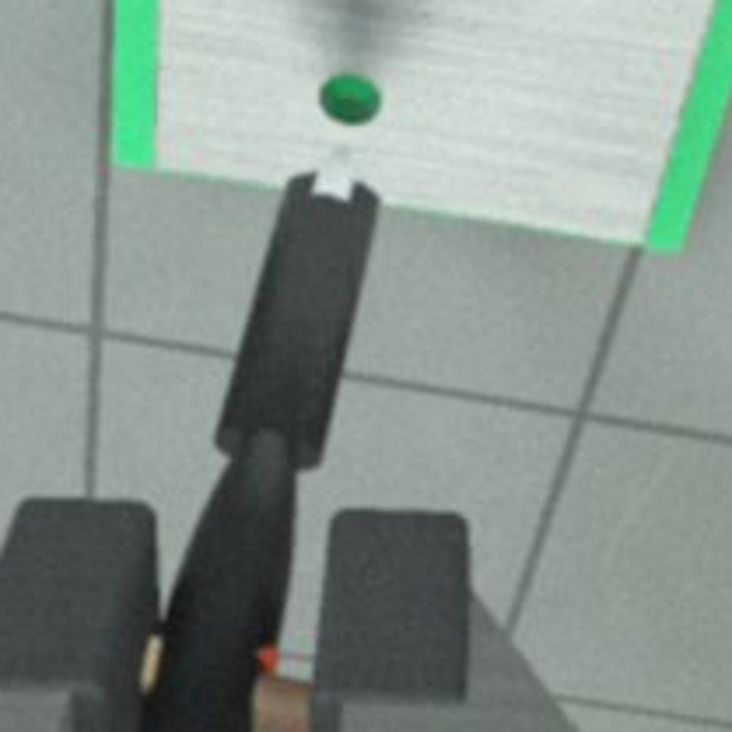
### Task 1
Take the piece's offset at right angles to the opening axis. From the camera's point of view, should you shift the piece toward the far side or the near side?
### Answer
The near side

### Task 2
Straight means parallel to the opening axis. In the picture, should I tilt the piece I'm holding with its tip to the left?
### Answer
Yes

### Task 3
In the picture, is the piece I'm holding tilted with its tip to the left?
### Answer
No

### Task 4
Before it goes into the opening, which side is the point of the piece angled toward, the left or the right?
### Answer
It's angled toward the right.
